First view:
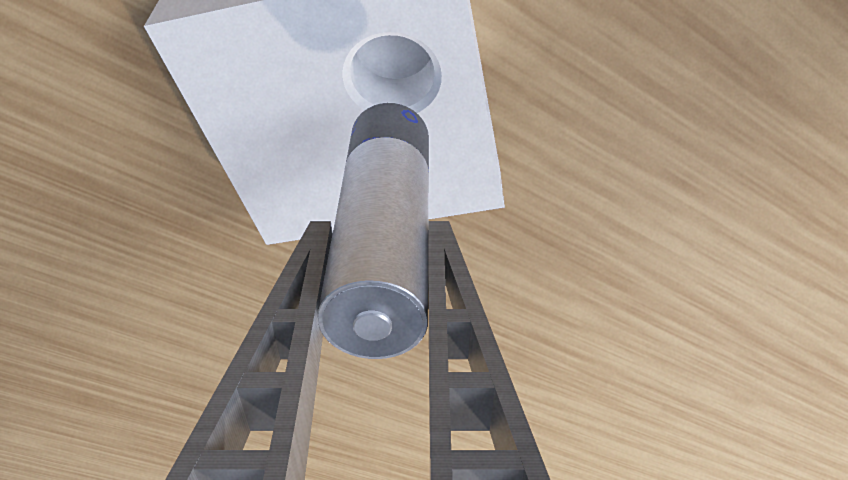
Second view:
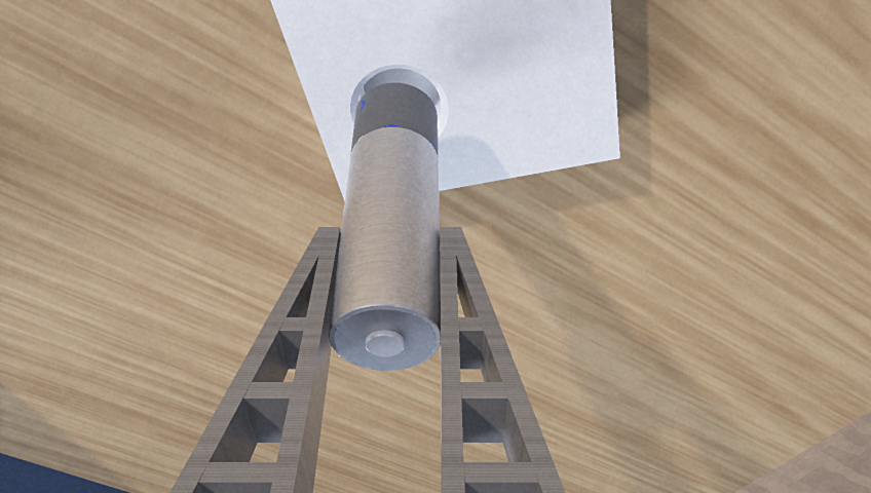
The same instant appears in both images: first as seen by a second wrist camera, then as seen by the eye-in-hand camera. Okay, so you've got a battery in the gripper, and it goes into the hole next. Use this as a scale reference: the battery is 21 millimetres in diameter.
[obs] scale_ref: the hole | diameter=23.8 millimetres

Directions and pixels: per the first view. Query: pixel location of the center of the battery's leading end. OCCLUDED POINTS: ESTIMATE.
(390, 137)
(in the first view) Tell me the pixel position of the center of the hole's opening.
(392, 77)
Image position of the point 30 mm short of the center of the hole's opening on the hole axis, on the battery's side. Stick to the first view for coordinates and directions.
(388, 143)
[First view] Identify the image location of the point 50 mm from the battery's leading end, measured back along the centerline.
(379, 255)
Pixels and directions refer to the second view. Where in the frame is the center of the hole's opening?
(399, 110)
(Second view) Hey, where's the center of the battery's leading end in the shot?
(396, 116)
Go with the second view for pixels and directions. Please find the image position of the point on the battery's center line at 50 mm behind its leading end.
(389, 261)
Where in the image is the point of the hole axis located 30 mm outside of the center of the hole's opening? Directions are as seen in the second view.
(394, 168)
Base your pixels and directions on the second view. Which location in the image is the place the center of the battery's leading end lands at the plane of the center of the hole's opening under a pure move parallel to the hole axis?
(399, 86)
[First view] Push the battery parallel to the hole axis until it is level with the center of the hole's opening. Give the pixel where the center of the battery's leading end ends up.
(392, 100)
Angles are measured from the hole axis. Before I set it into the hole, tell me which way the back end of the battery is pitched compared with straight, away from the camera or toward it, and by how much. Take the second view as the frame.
Away from the camera by 7°
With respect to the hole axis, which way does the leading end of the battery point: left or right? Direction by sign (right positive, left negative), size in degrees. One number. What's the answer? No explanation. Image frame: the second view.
-1
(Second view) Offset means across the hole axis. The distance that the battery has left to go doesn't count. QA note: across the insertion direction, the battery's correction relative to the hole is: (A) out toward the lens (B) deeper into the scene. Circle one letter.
B
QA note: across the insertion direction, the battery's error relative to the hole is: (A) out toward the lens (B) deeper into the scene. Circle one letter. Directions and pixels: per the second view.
A
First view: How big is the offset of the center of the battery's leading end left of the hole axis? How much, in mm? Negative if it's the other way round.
0
